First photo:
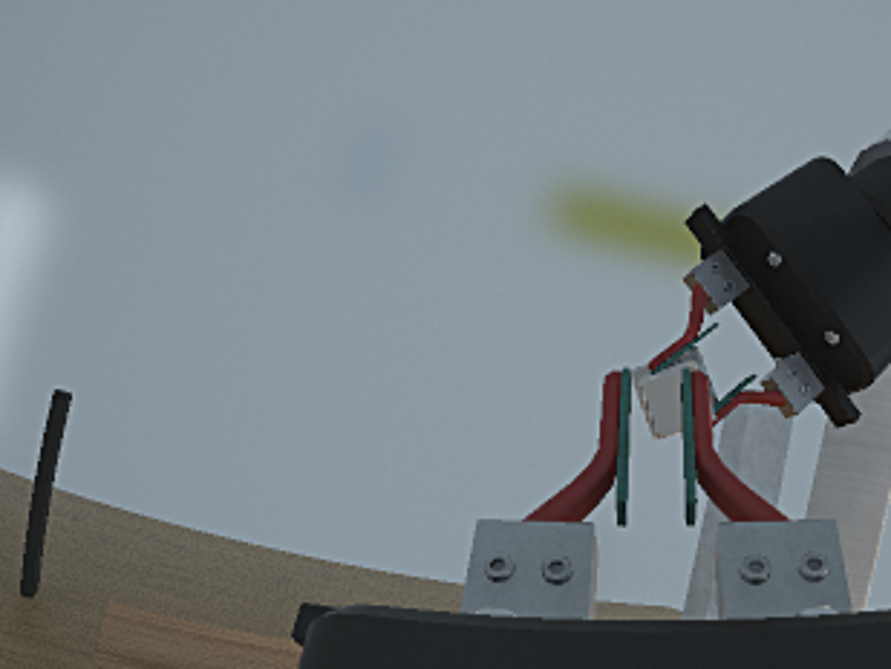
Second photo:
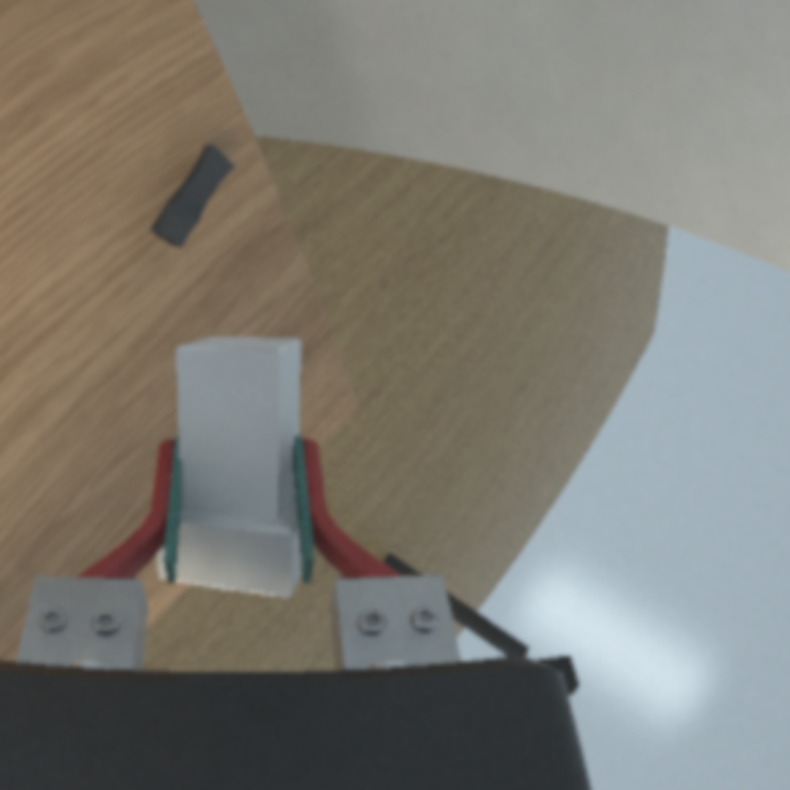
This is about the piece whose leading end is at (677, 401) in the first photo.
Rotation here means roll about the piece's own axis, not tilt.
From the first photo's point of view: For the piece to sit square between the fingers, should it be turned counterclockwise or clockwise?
counterclockwise
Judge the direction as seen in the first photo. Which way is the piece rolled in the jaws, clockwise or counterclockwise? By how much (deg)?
16° clockwise
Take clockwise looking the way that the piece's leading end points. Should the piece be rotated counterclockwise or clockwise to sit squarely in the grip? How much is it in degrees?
16° clockwise
